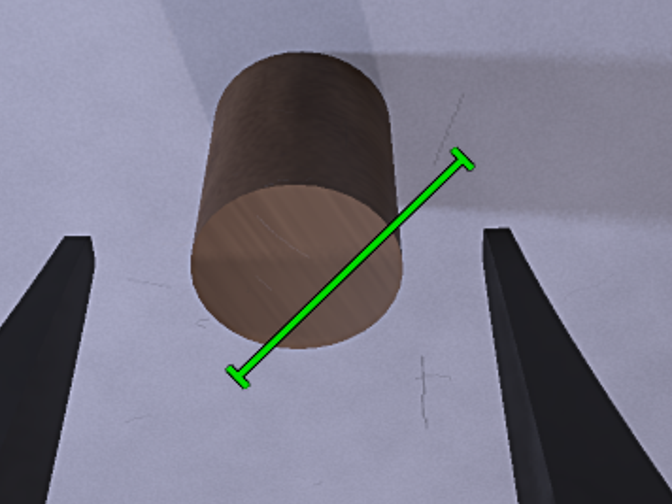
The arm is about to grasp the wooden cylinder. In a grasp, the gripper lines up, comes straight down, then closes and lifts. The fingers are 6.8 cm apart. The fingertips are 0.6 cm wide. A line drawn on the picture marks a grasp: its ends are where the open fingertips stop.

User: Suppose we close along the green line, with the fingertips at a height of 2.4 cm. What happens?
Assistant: A finger catches its edge, and pushes it aside.
